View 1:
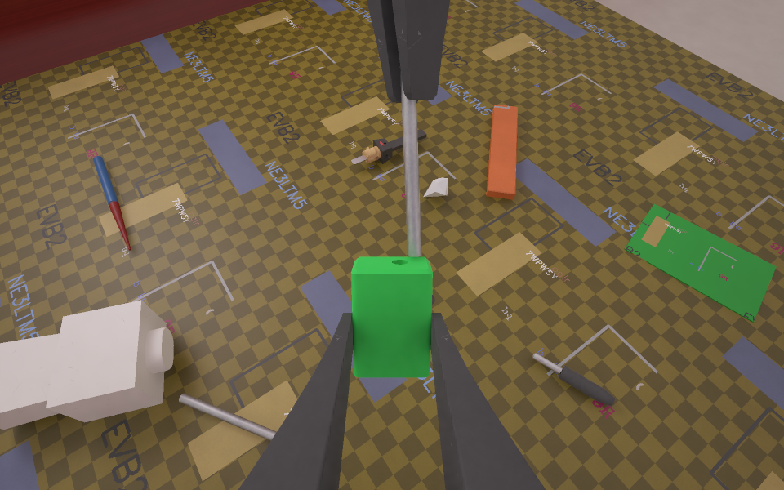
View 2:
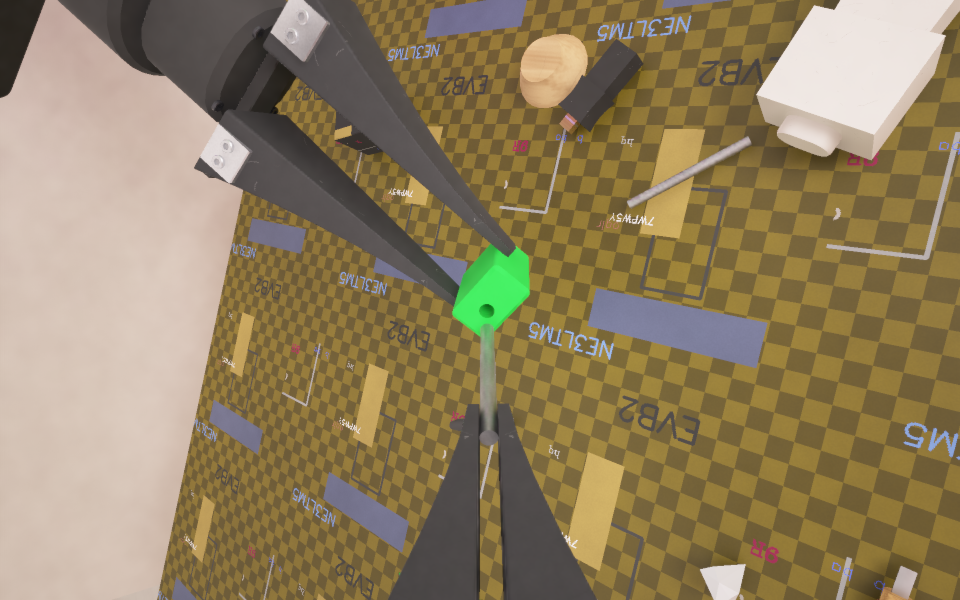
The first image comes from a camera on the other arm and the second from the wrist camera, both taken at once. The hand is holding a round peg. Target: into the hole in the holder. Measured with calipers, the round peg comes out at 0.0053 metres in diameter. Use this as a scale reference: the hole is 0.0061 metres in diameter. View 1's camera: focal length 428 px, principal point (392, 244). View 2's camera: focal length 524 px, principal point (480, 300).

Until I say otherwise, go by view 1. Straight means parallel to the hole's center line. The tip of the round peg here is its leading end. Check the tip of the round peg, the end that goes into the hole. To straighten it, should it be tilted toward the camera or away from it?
Away from it
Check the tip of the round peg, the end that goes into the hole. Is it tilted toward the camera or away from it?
Toward the camera
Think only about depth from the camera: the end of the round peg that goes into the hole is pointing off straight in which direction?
Toward the camera
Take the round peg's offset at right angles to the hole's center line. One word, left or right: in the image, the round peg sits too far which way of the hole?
right
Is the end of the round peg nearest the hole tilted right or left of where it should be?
right
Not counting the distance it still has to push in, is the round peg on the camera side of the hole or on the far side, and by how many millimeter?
On the far side, 5.1 mm.
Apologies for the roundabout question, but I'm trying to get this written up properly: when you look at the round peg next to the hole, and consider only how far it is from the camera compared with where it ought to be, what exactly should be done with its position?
Move it closer to the camera
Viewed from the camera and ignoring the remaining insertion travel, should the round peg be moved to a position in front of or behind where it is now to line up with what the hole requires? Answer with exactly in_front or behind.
in_front
